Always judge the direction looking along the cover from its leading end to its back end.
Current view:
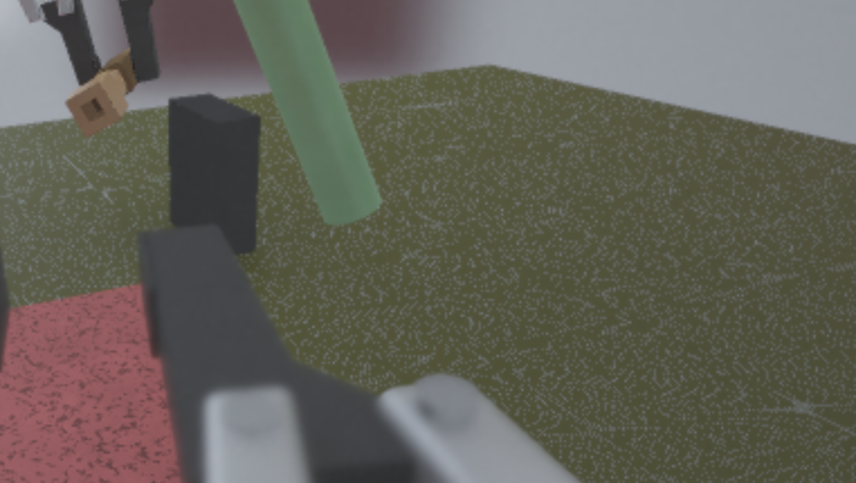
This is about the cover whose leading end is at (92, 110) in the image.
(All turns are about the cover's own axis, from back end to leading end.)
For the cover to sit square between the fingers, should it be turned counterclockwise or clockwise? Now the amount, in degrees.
clockwise, 16 degrees
